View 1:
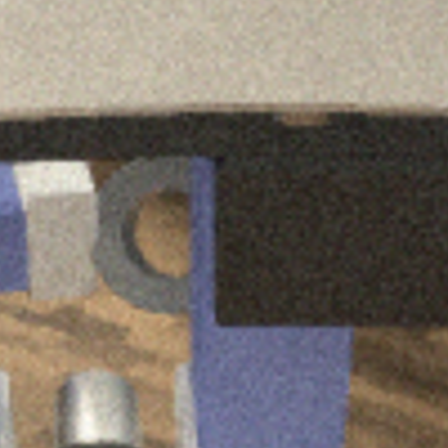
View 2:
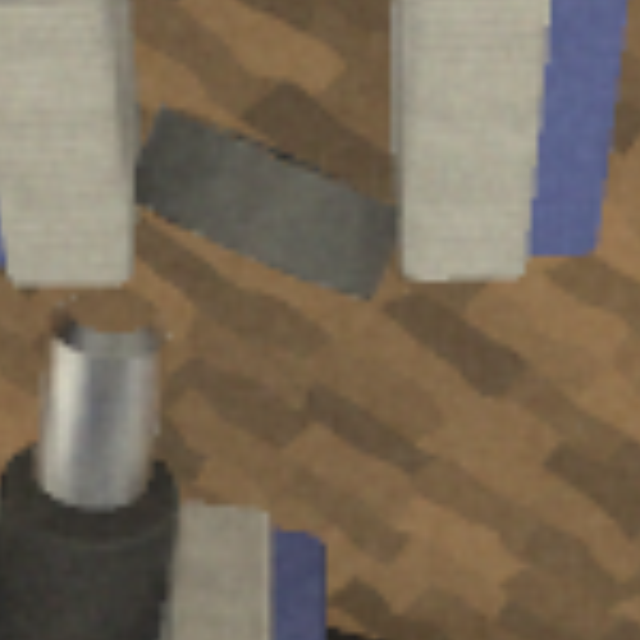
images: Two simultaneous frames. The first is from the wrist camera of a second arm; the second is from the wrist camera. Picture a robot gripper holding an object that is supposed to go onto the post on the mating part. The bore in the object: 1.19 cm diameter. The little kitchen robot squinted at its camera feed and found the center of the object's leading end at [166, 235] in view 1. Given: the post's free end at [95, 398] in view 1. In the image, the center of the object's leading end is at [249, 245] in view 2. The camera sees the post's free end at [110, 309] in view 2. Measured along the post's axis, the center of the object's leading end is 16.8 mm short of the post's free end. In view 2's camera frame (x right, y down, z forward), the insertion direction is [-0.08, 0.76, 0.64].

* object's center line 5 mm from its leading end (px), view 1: [175, 233]
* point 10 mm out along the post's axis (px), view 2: [121, 211]
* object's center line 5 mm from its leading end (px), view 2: [274, 185]
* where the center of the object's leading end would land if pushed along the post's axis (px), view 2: [221, 418]
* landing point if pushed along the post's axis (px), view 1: [174, 301]
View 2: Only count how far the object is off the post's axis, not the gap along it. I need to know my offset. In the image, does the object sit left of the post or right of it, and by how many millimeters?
Right of it, 10 mm
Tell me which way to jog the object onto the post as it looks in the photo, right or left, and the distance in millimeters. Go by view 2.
Left, 10 millimeters
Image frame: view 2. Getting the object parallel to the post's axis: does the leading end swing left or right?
right
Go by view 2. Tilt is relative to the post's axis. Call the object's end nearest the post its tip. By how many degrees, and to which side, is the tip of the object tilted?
15° to the left
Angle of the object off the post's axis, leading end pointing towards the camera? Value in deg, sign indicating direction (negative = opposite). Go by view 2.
+27
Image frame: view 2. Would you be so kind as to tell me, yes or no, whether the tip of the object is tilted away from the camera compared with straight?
No
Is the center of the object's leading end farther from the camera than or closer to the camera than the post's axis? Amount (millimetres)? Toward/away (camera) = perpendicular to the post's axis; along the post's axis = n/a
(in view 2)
13 mm closer
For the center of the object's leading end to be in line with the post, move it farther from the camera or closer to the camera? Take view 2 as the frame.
farther
